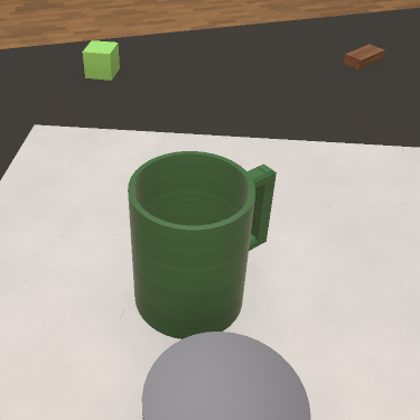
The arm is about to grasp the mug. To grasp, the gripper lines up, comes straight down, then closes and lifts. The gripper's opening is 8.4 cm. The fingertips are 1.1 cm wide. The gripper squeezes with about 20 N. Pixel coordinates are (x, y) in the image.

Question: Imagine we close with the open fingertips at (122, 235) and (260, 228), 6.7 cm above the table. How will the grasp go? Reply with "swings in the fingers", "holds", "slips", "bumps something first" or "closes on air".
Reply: holds
